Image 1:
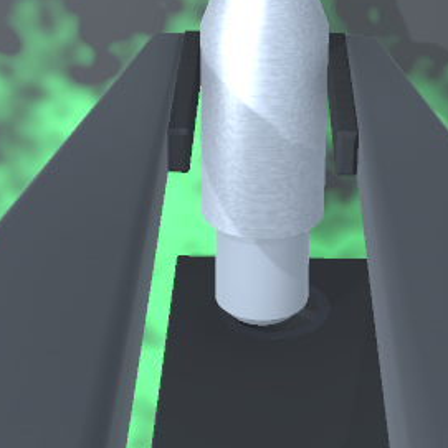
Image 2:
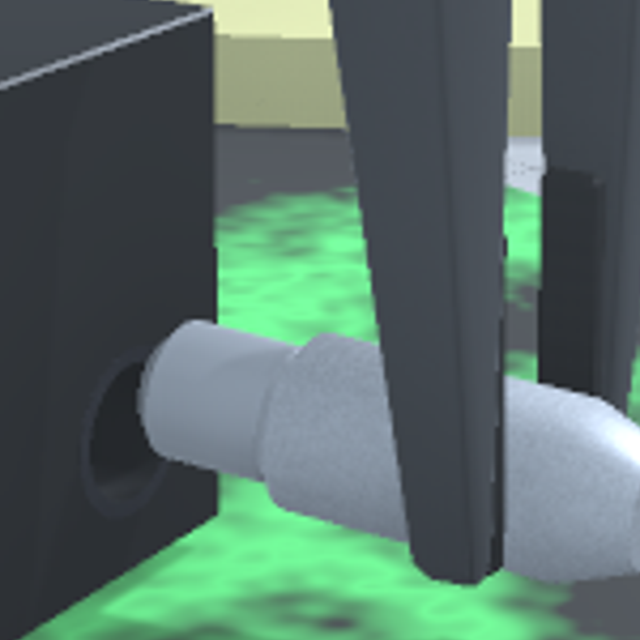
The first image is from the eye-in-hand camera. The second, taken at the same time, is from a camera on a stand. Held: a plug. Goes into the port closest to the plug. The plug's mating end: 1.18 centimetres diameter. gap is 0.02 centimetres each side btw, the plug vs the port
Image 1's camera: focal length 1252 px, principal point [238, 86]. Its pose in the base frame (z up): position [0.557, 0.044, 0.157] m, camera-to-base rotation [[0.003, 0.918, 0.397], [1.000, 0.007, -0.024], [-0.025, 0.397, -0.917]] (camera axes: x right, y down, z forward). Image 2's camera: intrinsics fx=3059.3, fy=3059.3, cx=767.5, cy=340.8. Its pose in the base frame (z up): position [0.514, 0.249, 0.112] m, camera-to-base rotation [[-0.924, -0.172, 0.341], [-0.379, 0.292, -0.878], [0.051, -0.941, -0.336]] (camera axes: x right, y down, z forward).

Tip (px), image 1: [261, 308]
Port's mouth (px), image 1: [273, 306]
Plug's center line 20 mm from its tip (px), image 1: [263, 167]
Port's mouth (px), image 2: [131, 431]
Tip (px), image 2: [166, 384]
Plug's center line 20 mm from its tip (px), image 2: [374, 438]
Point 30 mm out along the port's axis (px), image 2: [444, 500]
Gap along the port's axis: 2.5 mm
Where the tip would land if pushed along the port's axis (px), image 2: [140, 379]
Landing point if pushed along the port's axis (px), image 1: [261, 324]
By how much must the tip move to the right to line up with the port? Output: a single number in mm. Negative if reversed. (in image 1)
1.6
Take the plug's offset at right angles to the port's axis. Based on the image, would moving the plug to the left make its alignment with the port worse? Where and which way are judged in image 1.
Yes
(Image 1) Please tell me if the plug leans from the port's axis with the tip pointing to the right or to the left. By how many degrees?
0°
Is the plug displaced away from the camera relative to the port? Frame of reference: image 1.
No
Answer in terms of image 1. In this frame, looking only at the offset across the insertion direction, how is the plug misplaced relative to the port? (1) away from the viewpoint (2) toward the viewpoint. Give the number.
2
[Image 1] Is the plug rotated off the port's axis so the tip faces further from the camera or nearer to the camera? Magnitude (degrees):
3° nearer
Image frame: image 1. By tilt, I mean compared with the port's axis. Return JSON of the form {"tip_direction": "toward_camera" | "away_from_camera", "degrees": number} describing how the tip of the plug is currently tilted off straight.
{"tip_direction": "toward_camera", "degrees": 3}
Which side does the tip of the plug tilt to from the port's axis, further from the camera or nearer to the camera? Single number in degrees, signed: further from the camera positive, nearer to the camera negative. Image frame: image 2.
-1
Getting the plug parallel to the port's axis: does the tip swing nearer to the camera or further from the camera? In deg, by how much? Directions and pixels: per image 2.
1° further
